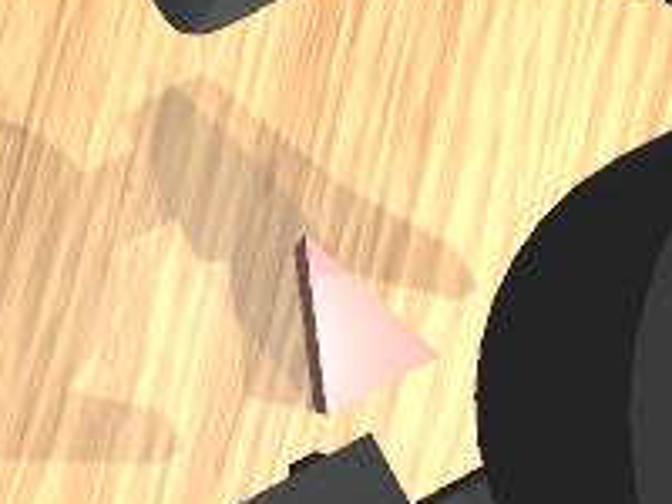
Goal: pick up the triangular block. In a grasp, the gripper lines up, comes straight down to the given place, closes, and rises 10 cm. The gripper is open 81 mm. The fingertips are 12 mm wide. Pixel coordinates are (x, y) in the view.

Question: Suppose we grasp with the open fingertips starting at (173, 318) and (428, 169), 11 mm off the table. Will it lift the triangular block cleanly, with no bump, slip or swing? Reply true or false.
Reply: true
